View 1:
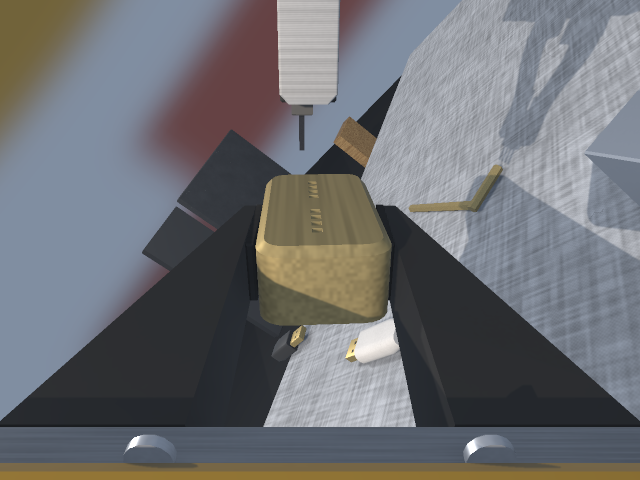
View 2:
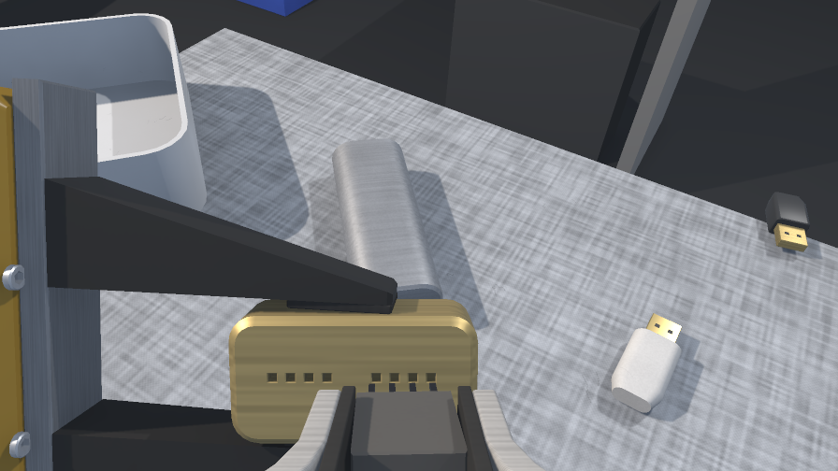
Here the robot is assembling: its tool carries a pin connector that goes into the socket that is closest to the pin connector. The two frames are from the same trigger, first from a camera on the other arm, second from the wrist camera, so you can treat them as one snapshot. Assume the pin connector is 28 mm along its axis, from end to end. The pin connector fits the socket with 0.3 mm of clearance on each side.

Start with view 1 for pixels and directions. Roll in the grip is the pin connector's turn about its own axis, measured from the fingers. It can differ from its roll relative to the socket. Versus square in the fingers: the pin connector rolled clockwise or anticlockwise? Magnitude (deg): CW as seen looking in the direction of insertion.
0°

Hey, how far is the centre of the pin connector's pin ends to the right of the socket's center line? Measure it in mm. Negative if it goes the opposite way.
-2.5

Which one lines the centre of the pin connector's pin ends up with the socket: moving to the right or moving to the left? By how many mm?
2.5 mm right

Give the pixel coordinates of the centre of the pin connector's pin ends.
[301, 145]

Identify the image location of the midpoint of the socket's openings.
[312, 189]

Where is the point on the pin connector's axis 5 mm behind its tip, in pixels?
[301, 123]

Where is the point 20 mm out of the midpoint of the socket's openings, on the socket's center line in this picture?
[312, 104]

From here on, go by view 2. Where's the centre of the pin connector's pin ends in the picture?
[402, 385]

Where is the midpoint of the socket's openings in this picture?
[403, 378]

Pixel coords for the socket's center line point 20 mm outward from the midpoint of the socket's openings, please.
[402, 422]

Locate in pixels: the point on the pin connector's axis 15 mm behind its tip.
[405, 424]

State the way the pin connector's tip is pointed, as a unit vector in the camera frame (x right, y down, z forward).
[-0.04, -0.15, 0.99]

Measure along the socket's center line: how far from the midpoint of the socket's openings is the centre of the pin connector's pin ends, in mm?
10.8 mm

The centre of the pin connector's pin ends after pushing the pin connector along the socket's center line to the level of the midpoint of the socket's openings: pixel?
[402, 365]

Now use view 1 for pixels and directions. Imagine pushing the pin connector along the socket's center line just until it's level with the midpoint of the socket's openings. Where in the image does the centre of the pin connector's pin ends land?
[302, 189]

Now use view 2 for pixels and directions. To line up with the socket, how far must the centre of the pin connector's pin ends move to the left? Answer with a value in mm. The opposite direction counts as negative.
-0.2
